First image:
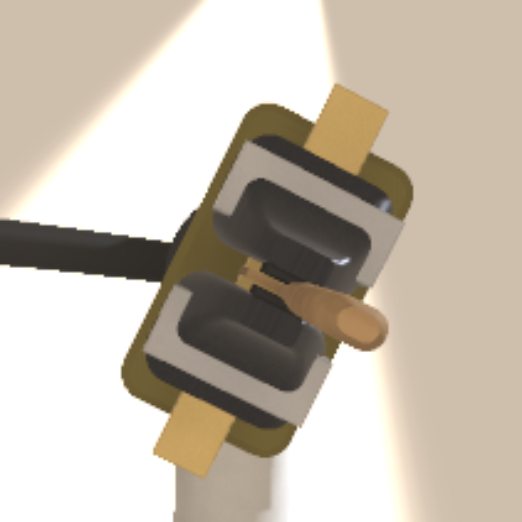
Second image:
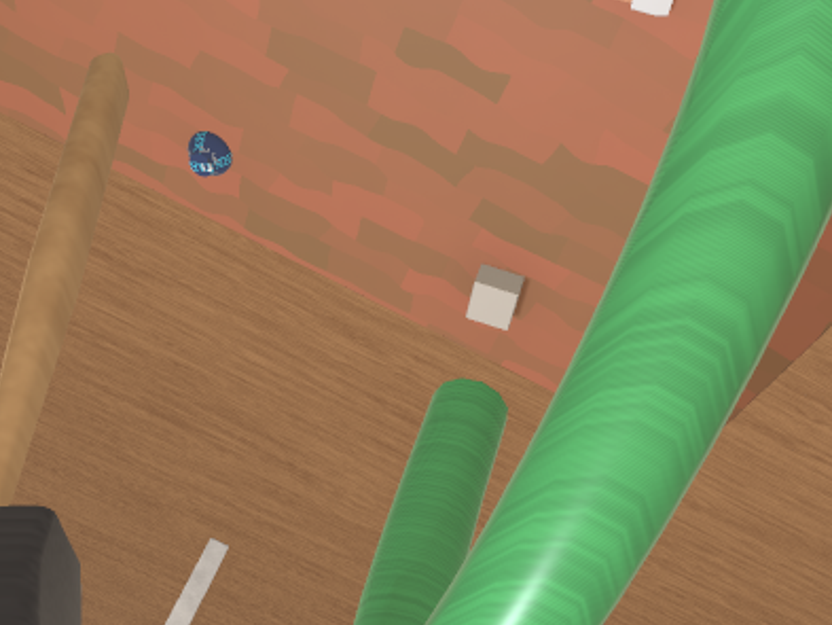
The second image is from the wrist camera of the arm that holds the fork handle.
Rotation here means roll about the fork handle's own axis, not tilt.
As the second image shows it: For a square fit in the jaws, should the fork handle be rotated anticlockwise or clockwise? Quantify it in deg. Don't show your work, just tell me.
0 degrees
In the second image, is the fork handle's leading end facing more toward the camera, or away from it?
away
